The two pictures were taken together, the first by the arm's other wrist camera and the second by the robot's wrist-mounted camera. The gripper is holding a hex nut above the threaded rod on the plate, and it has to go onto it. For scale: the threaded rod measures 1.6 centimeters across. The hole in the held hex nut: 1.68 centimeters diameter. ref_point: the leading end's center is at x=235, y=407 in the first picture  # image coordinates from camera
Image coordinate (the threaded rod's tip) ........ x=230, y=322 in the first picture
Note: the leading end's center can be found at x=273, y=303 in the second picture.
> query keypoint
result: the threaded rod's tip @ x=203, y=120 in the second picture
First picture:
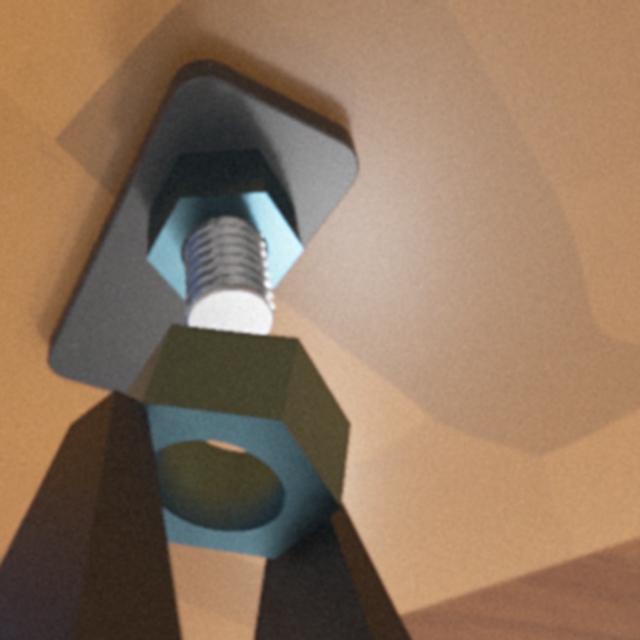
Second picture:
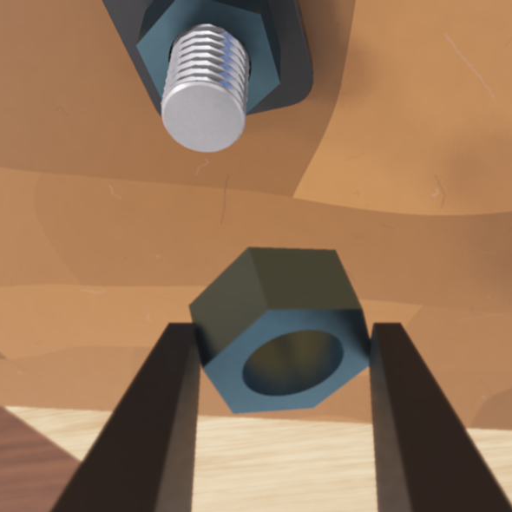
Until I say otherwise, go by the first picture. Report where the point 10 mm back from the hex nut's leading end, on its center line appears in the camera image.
x=220, y=466

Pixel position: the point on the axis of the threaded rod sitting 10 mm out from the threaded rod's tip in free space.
x=233, y=365

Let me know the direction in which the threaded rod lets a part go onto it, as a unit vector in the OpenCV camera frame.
[-0.05, -0.83, 0.56]

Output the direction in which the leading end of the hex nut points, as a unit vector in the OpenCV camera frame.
[0.20, -0.75, 0.63]

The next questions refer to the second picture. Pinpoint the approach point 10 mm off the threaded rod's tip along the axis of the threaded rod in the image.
x=198, y=155

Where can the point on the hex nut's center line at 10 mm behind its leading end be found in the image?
x=287, y=347

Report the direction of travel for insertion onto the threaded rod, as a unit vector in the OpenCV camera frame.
[0.00, -0.82, 0.57]

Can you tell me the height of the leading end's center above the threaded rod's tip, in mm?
33 mm

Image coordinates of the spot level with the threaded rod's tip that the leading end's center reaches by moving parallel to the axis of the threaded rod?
x=275, y=174

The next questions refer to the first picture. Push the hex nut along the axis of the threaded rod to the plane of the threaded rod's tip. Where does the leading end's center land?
x=222, y=237

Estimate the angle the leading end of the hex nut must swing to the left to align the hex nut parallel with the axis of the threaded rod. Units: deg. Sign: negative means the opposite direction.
13.7

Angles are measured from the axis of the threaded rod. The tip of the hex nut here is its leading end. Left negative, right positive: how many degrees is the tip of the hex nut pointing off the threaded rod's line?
13.7°

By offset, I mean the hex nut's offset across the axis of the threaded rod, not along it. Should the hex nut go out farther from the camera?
Yes

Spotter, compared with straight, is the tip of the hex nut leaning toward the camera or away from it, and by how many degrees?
Away from the camera, 7.5°

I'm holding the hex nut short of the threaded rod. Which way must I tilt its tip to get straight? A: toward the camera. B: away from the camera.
A

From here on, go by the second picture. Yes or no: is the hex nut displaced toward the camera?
No

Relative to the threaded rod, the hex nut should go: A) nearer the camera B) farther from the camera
A
